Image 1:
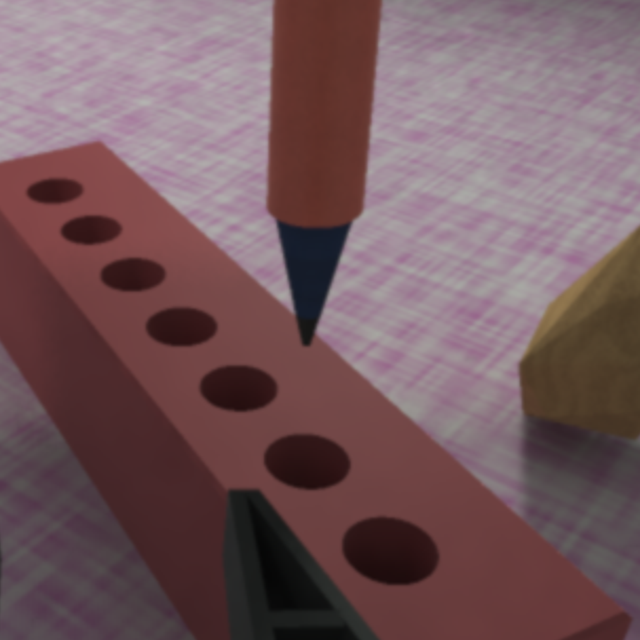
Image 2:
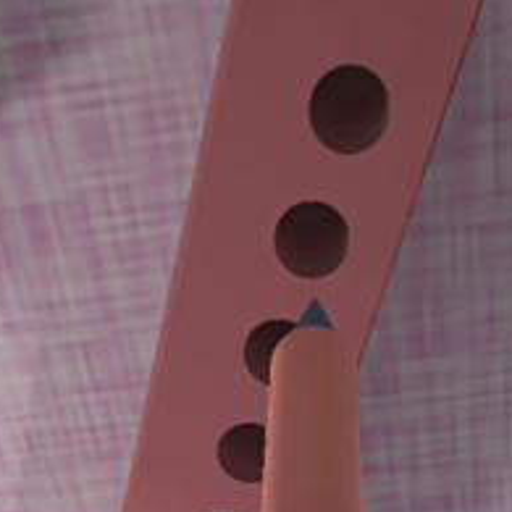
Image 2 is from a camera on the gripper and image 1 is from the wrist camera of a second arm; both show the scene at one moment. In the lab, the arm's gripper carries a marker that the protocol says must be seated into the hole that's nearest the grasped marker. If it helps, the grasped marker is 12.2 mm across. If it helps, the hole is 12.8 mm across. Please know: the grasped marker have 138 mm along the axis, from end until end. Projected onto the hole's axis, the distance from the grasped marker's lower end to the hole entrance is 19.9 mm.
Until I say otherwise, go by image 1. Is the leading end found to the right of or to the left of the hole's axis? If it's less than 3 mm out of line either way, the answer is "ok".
ok
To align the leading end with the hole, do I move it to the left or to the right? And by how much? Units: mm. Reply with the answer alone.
1.7 mm right
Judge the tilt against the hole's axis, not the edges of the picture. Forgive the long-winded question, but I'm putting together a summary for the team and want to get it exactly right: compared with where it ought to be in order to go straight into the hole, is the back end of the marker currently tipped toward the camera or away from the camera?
Away
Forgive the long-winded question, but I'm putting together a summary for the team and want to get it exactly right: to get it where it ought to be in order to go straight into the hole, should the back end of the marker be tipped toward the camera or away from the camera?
Toward
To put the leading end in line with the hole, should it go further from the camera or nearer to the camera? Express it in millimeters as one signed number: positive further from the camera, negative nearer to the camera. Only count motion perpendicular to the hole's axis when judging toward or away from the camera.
-1.2
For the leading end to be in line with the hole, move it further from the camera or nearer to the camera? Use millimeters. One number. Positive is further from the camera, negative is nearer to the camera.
-1.2
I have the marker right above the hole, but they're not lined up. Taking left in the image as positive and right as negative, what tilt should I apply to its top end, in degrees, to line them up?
-2°
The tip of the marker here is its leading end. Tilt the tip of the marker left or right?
Left
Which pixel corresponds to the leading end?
[306, 344]
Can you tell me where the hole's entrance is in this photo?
[306, 460]
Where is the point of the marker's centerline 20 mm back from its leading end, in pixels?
[314, 209]
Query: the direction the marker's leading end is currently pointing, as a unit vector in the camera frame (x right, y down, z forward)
[0.04, 0.83, 0.55]
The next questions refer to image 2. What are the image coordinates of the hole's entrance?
[311, 240]
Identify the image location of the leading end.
[314, 301]
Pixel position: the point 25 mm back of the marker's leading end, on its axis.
[313, 383]
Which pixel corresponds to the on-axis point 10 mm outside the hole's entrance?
[313, 263]
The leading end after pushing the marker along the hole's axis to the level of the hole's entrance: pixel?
[312, 252]
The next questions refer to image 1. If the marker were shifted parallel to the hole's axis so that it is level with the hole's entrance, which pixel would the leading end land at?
[296, 454]
